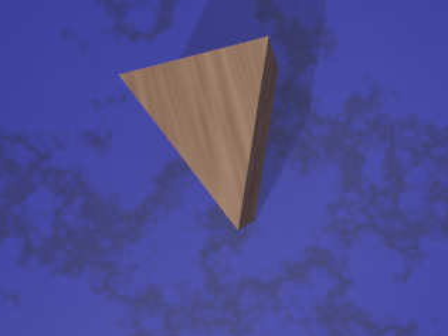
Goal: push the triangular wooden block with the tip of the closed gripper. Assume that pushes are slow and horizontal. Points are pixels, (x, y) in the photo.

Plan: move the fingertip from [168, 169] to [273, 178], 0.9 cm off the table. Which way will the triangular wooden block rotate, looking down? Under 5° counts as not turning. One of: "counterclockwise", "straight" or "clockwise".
counterclockwise
